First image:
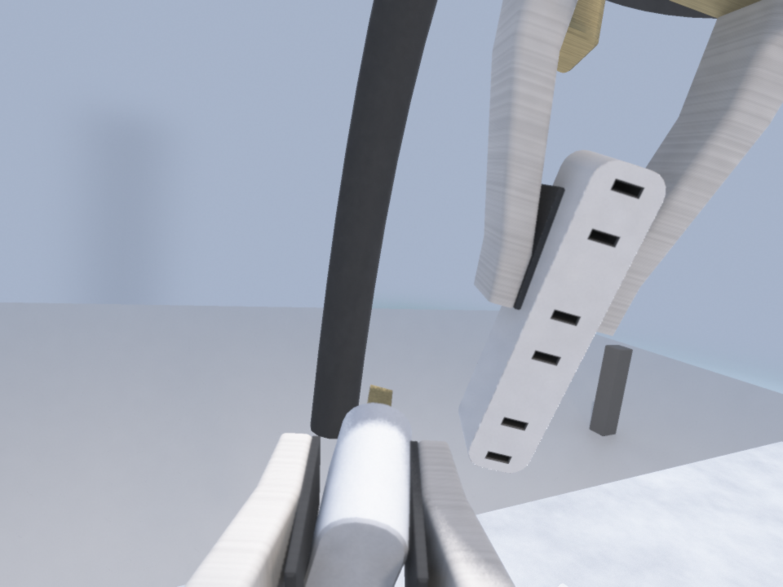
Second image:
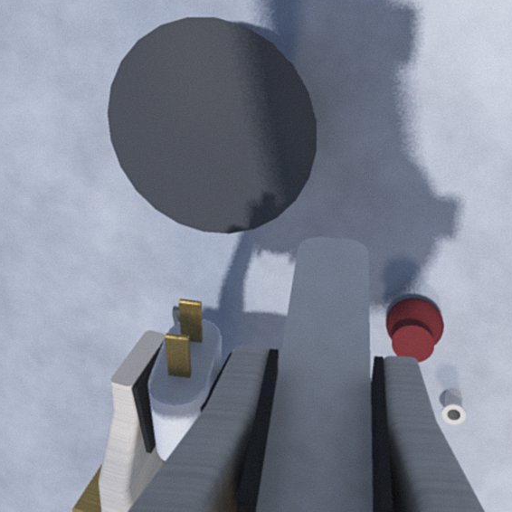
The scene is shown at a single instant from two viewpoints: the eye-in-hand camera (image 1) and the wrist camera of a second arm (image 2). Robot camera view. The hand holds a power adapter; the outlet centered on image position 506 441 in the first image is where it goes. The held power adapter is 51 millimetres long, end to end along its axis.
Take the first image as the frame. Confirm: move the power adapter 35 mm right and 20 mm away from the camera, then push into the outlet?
Not yet. Tilt the power adapter's tail end 4.7 deg right, pivoting on its tip. Then make that move, and slide it straight in.
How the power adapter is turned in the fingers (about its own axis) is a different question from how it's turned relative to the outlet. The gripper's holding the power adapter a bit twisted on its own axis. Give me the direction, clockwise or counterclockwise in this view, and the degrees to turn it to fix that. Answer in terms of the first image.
Counterclockwise, 11.6°
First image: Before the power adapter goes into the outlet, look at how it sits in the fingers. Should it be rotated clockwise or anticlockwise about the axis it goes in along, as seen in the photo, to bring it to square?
It should be rotated anticlockwise.
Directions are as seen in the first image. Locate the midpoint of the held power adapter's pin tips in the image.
[375, 406]
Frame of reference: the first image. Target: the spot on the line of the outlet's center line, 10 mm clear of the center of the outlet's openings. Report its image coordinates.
[514, 464]
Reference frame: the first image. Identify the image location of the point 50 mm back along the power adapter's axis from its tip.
[352, 571]
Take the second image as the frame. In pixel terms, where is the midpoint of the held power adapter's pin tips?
[183, 317]
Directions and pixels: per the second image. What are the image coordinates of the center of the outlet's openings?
[327, 321]
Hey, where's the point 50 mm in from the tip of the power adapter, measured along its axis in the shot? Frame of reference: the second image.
[190, 417]
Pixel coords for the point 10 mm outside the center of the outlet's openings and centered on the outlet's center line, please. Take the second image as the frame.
[325, 345]
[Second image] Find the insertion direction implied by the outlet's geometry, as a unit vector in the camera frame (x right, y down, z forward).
[0.07, -0.85, -0.52]
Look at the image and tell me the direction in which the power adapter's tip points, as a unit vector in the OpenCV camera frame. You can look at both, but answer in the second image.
[0.13, -0.81, -0.58]
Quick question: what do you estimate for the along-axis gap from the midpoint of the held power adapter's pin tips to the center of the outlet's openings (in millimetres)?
1 mm
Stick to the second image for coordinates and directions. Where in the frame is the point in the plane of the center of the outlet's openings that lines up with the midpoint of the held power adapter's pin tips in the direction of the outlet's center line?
[183, 315]
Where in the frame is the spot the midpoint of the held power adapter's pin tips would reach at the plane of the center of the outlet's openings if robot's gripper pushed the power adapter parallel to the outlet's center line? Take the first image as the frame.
[375, 404]
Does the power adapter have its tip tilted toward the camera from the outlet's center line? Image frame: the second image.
yes
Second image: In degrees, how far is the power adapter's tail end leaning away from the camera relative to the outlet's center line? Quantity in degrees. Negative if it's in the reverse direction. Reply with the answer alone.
4.4
